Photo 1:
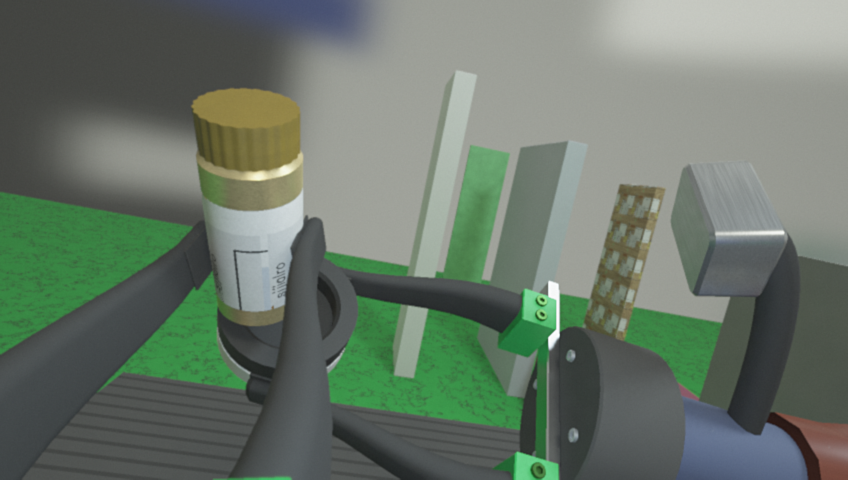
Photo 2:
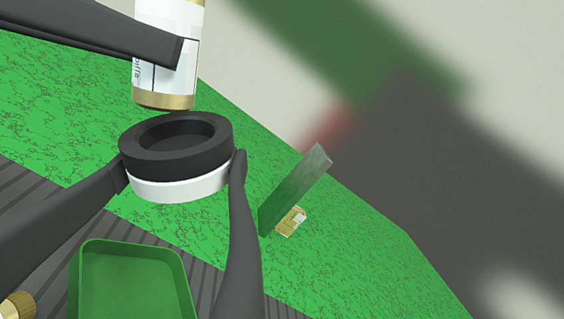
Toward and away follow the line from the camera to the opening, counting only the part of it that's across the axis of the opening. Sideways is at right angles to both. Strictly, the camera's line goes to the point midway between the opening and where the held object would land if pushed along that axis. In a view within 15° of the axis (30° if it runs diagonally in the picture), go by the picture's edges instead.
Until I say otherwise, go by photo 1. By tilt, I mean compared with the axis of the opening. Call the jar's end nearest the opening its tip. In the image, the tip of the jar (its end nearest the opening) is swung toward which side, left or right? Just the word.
right

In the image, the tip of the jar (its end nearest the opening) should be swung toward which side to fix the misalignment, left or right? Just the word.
left

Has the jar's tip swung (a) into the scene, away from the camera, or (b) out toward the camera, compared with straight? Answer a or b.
b

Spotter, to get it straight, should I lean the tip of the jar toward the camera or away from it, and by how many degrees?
Away from the camera, 15°

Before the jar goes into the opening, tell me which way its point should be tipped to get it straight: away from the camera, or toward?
Away

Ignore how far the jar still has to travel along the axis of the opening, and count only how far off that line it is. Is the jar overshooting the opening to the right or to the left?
left

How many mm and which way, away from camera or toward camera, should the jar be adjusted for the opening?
5.7 mm away from the camera.

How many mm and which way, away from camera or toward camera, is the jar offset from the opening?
5.7 mm toward the camera.
